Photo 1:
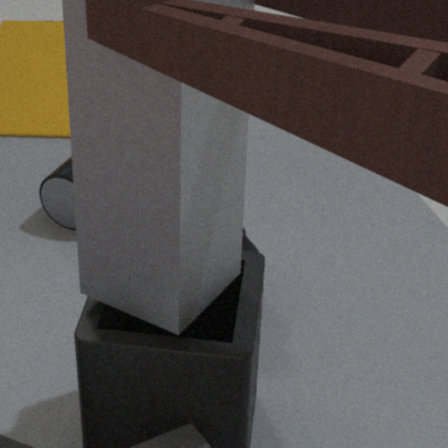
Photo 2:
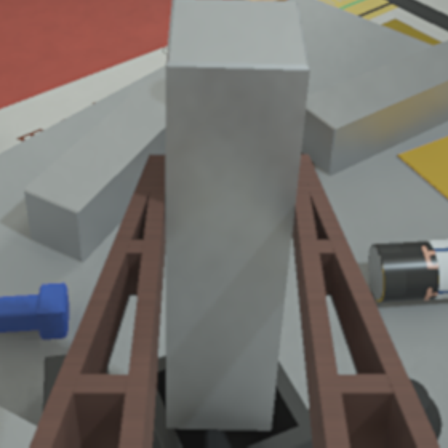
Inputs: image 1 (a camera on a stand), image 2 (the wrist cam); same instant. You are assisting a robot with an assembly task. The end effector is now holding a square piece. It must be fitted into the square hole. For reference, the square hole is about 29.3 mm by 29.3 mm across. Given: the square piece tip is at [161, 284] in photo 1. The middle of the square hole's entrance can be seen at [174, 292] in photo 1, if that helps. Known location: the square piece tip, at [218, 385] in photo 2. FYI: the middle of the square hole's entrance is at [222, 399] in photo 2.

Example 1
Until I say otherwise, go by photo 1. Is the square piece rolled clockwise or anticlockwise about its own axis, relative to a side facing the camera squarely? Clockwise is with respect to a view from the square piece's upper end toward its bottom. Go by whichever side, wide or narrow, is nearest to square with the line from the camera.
clockwise
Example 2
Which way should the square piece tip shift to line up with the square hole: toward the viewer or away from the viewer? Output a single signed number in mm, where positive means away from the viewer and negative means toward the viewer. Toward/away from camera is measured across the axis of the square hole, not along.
-0.5
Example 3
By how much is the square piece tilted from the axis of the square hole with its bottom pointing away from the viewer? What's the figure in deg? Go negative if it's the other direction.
-1
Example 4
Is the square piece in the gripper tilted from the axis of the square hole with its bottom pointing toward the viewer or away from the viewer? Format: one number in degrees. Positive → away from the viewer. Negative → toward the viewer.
-1
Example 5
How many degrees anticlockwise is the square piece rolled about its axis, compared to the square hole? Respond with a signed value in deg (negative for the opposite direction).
-24
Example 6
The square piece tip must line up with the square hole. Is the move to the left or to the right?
right
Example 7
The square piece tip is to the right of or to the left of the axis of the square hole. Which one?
left
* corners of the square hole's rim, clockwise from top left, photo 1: [123, 248], [245, 260], [232, 343], [96, 328]
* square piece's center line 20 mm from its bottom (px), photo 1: [160, 210]
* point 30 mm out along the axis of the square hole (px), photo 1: [174, 179]
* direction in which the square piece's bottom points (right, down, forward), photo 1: [0.02, 0.84, 0.55]
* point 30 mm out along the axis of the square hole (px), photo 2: [225, 320]
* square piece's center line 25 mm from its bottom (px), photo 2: [221, 320]
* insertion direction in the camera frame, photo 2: [-0.02, 0.84, 0.53]
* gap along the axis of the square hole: 1.9 mm
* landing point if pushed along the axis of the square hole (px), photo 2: [218, 390]
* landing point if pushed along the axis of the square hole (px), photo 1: [161, 291]
